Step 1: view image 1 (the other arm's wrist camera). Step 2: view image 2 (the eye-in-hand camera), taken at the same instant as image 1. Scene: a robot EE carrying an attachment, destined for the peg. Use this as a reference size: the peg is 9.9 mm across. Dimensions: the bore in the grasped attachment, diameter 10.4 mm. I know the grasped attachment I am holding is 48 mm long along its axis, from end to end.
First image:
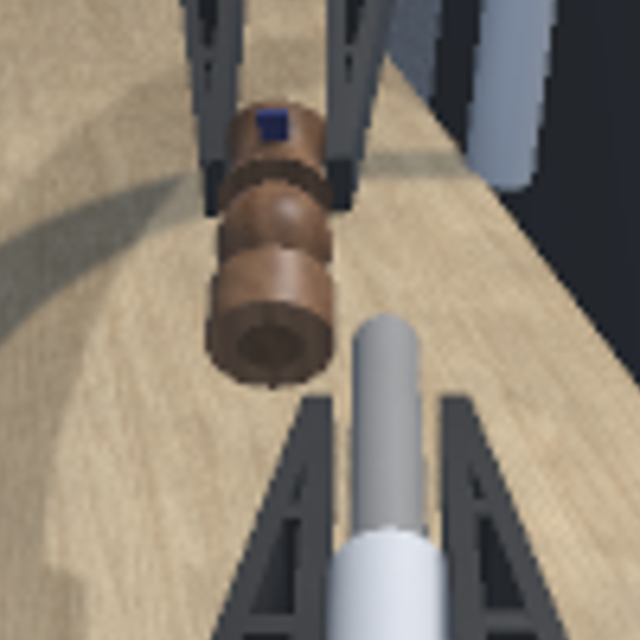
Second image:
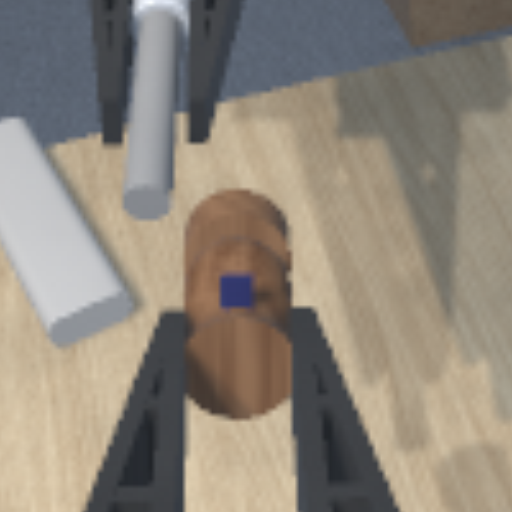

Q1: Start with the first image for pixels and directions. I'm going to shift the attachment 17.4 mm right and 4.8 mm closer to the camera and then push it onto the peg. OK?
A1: Not yet. Swing the attachment's tail end 2.2 degrees right and 19.0 degrees farther from the camera, pivoting on its leading end. Then make that move, and push it straight on.
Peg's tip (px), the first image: (385, 343)
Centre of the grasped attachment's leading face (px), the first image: (270, 347)
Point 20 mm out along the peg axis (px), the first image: (384, 283)
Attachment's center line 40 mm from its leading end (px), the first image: (276, 175)
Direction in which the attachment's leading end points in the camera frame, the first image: [0.02, 0.77, -0.64]
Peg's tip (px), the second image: (147, 203)
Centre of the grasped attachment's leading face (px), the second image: (236, 235)
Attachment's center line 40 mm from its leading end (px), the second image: (238, 343)
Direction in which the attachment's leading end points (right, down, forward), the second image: [-0.02, -0.53, 0.85]
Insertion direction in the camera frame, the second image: [0.00, -0.77, 0.63]
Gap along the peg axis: 5.6 mm
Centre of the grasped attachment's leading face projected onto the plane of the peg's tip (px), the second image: (237, 215)
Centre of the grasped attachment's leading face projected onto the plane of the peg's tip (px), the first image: (268, 364)
